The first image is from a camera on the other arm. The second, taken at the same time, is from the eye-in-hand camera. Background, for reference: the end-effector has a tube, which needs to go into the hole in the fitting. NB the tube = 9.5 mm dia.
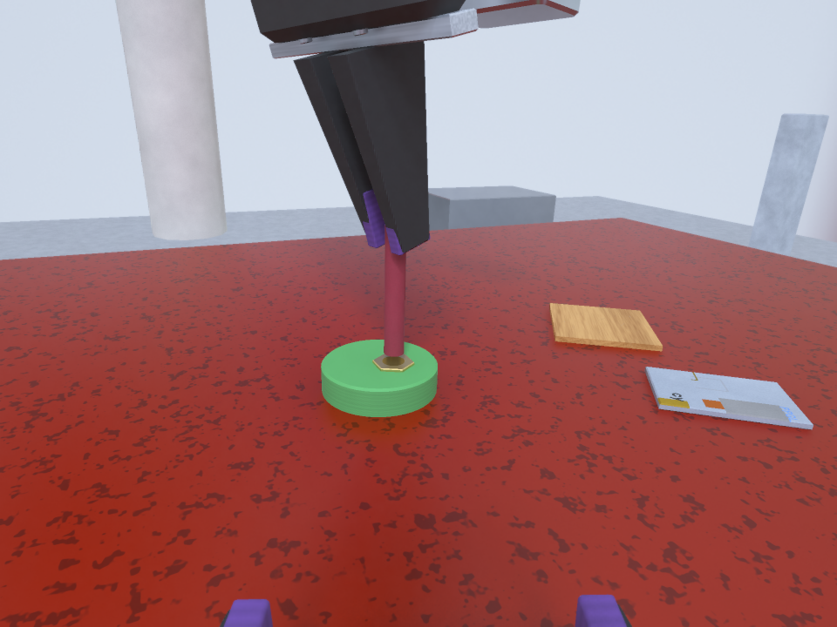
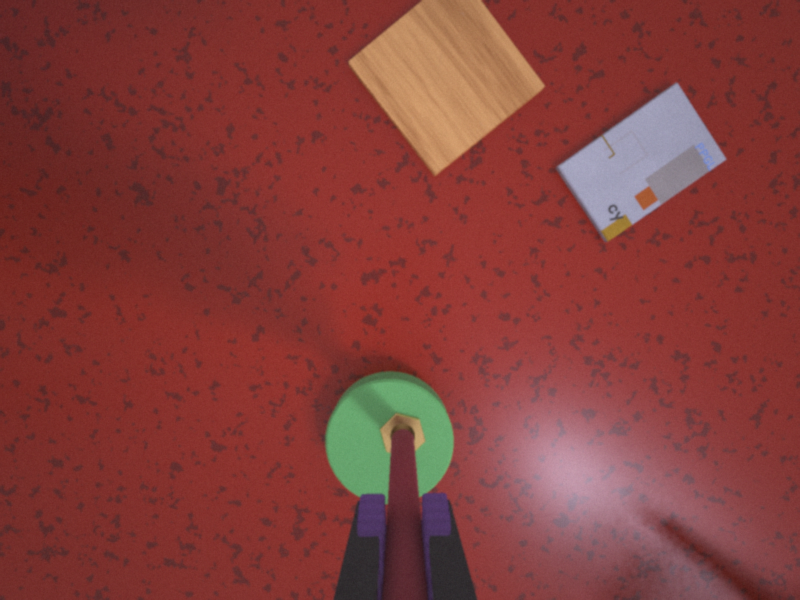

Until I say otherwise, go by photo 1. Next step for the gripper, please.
It's lined up and straight, so guide it straight in.
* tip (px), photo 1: [393, 352]
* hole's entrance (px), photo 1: [393, 360]
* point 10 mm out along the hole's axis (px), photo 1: [393, 341]
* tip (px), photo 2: [402, 440]
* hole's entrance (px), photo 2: [402, 436]
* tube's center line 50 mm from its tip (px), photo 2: [403, 520]
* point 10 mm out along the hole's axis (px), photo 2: [402, 446]
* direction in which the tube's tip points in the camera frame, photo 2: [0.00, -0.05, 1.00]
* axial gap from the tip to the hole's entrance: 4 mm
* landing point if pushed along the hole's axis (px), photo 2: [402, 435]
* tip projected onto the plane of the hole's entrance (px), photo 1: [393, 360]
